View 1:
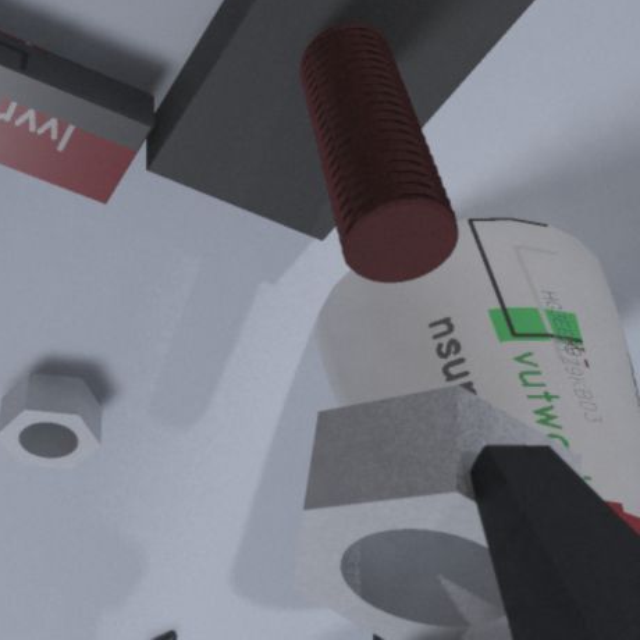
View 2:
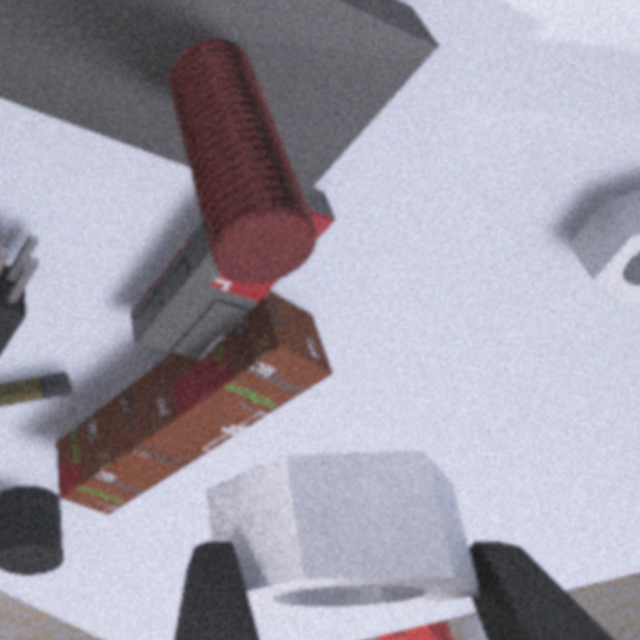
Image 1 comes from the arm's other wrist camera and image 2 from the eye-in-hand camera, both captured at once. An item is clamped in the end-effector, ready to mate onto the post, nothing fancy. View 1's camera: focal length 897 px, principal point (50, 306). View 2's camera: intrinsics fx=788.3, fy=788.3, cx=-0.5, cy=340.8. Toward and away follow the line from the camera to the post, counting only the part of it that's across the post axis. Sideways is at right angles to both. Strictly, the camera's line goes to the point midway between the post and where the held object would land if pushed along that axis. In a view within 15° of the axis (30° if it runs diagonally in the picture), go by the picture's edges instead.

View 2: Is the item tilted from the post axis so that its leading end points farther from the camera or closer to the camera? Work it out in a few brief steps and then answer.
If it were straight, the item would be seen about 62° from end-on
It's seen about 75° from end-on
Its rear end leans 75 - 62 = 13° farther from the camera, so its leading end points closer to the camera
So: closer

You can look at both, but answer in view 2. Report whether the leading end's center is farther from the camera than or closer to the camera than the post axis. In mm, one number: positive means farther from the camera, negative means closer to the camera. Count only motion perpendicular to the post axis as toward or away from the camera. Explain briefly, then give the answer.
View 2: leading end at (326, 484), post at (265, 250)
View 1: leading end at (432, 473), post at (401, 245)
Let g be the gap along the axis, d the offset away from view 2's camera, and s the offset to the right in view 2
s ≈ -1.6 mm
In view 2 it looks 30.2 mm out along the axis: 0.72 g + 0.7 d + 0.01 s = 30.2
In view 1 it looks -3.9 mm across the axis (right is positive): -1.0 d - 0.03 s = -3.9
Solving: g = 38.1 mm, d = 3.9 mm
So: 3.9

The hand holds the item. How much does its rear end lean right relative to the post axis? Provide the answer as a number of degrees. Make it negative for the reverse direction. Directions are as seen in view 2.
-7
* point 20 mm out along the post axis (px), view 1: (433, 351)
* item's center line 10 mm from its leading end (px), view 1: (429, 549)
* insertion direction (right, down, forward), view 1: [0.07, -0.71, 0.70]
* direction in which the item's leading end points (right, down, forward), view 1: [0.32, -0.66, 0.68]
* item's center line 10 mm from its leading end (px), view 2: (341, 565)
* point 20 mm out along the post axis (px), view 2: (297, 350)
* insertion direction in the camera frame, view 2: [0.00, -0.76, 0.65]
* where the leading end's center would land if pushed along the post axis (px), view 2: (260, 270)
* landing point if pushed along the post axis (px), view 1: (369, 245)

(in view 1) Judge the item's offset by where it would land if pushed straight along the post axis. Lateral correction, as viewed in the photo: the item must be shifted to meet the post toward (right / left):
Right

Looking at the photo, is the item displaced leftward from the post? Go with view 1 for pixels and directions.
Yes

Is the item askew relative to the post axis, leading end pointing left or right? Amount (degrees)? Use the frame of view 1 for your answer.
right, 13°

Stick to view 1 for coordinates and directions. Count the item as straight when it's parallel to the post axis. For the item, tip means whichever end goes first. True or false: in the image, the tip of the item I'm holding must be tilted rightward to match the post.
False
